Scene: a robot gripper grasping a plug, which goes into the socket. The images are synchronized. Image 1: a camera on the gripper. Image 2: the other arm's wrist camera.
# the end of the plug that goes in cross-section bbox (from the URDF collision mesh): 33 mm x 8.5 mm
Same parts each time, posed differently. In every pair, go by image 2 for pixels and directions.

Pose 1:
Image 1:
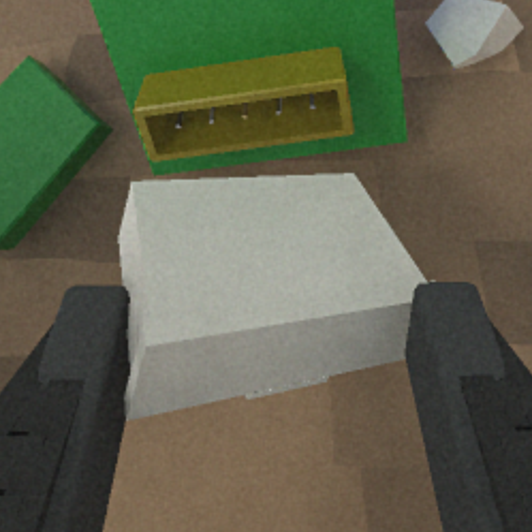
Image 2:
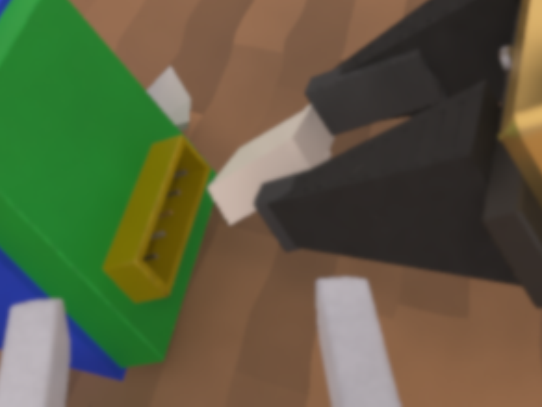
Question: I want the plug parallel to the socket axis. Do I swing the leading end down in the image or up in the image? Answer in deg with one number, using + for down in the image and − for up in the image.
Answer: -14
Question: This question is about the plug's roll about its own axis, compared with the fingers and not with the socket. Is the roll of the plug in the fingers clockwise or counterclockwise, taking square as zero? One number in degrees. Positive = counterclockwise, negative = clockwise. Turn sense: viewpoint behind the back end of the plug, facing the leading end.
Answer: -16
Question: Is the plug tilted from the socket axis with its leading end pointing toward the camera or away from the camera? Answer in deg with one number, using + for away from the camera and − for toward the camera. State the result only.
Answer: -15
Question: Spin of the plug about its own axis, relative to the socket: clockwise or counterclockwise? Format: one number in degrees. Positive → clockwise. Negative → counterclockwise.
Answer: 27
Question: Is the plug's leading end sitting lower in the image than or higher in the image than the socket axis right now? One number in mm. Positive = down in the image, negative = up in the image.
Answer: -2
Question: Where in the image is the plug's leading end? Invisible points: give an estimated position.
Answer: [234, 184]
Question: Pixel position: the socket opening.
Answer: [176, 211]
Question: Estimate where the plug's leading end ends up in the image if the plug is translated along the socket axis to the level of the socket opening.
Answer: [172, 200]

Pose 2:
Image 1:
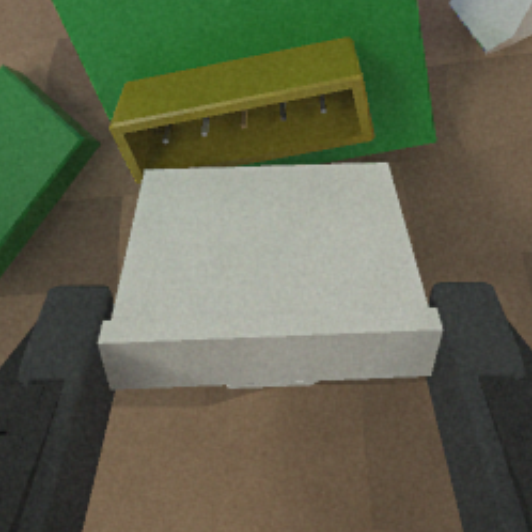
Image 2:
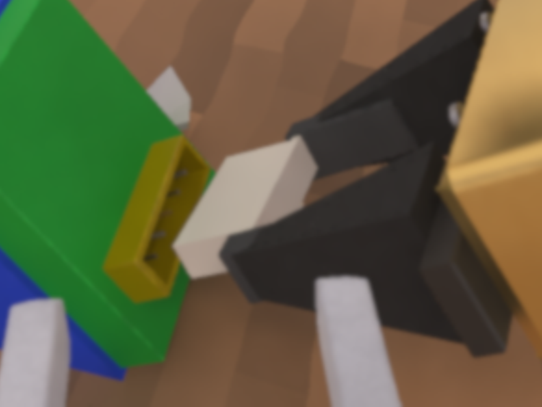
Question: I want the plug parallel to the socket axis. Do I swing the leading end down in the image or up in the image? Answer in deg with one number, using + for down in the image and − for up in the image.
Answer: 1
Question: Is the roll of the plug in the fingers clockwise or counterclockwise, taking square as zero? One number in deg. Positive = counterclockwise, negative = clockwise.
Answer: 0
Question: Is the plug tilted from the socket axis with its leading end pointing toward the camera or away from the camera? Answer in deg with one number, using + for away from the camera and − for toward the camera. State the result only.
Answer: -2
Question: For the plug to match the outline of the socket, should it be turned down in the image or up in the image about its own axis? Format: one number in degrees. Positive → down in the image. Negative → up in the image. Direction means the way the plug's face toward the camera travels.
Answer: 13
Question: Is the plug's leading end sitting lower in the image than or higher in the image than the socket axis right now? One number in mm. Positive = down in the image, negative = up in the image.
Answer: 3
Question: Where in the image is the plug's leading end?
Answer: [209, 214]
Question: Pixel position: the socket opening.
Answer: [176, 211]
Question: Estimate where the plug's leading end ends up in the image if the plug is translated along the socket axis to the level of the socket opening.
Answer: [192, 218]

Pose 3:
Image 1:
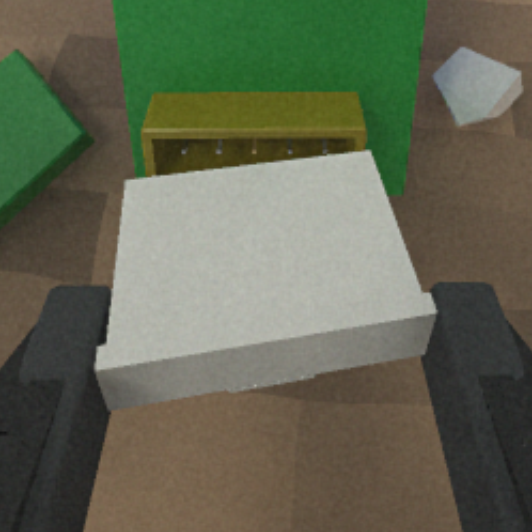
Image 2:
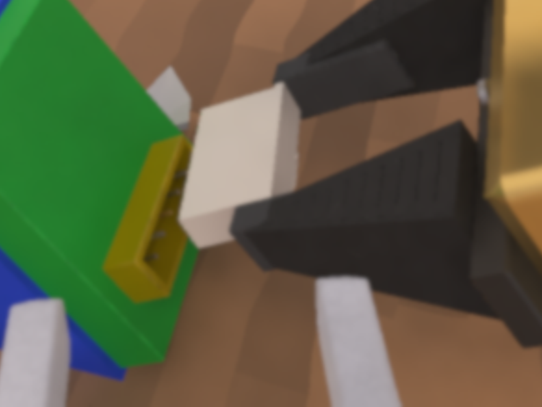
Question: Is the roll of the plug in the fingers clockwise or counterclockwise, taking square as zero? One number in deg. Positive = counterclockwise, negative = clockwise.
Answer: -1
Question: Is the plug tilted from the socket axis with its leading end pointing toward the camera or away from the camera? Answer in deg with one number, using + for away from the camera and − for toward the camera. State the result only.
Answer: -11
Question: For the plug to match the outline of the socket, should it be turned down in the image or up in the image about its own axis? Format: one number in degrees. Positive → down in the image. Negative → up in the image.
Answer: 0
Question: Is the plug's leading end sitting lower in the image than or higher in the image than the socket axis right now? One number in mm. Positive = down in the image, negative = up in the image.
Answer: -6
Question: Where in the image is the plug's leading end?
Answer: [199, 175]
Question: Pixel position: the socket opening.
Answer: [176, 211]
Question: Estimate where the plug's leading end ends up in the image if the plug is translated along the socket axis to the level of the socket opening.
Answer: [155, 187]
